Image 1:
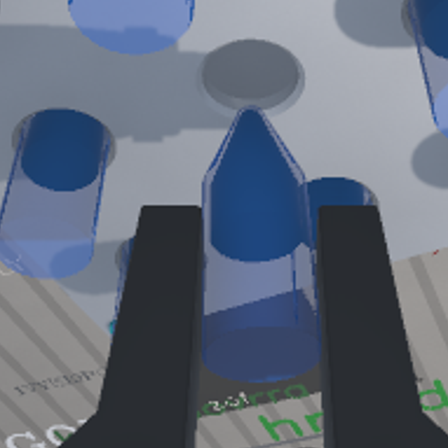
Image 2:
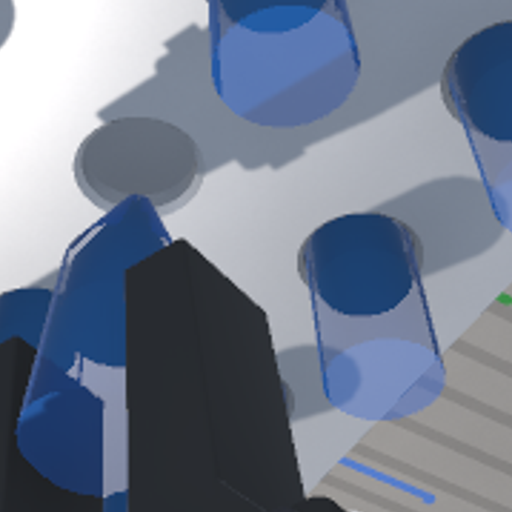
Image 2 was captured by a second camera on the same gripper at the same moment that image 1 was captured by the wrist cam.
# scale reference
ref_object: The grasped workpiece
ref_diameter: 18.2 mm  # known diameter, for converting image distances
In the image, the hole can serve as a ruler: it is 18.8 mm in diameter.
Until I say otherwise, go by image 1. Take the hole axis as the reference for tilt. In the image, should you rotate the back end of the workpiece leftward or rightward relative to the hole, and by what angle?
Leftward, 2°
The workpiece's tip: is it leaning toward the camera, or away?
toward
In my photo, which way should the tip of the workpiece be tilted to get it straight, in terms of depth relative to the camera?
Away from the camera
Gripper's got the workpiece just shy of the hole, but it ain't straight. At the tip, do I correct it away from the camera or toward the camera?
Away
